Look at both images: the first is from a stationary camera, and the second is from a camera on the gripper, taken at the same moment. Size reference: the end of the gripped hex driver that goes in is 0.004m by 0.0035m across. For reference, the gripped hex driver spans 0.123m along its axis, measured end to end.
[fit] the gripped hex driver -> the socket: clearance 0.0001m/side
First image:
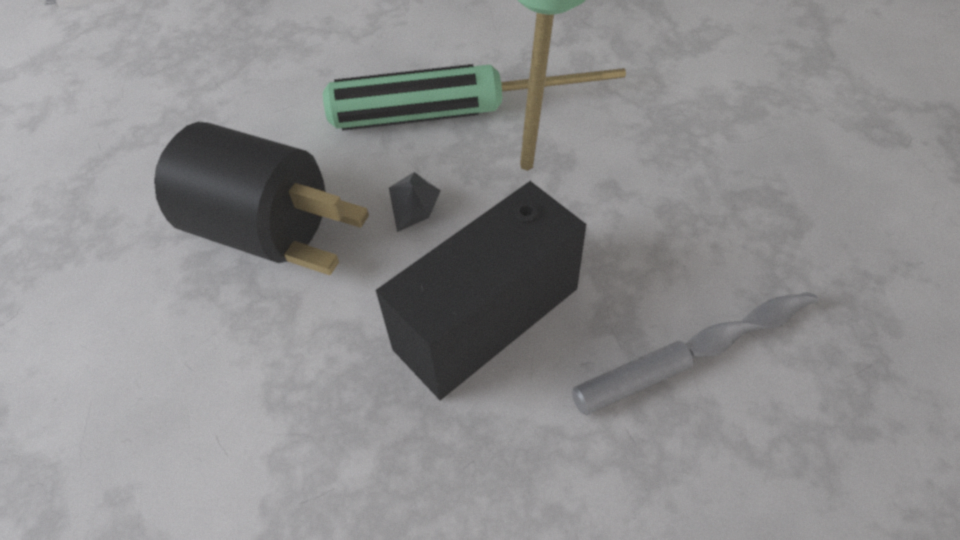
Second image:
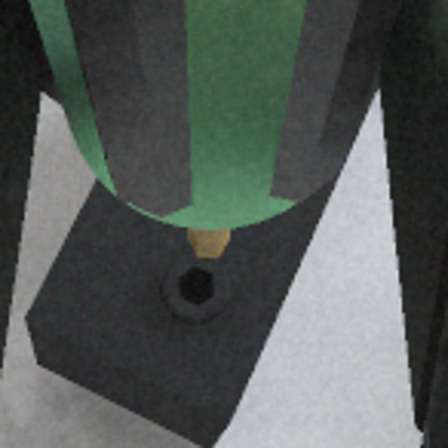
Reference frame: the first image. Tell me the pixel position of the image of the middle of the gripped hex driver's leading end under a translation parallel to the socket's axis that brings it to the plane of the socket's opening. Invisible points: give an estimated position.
x=525, y=212

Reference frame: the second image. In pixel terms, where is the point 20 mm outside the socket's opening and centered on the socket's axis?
x=208, y=246

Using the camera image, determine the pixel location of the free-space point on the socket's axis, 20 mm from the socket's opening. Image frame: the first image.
x=527, y=164

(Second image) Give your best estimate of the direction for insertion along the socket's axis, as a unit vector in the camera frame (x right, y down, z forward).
[-0.07, 0.42, 0.90]

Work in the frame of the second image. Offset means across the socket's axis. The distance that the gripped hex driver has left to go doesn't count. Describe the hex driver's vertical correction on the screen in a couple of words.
Move it down

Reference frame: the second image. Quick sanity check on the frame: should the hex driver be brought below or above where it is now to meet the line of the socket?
Below

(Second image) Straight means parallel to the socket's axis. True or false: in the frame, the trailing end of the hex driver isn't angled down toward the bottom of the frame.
False

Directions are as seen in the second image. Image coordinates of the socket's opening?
x=196, y=286

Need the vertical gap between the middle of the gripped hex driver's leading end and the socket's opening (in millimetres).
20 mm

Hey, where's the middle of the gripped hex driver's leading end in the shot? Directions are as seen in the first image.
x=526, y=166

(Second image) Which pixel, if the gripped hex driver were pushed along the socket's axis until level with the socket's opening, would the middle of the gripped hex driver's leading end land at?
x=197, y=279

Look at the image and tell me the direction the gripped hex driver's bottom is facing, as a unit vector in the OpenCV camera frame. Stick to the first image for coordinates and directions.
[-0.03, 0.59, 0.81]

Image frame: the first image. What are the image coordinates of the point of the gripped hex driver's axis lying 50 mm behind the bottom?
x=546, y=6

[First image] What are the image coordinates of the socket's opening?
x=526, y=210

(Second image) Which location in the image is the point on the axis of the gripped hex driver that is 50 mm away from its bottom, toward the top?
x=211, y=102

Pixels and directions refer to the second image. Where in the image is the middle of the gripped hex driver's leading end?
x=208, y=239
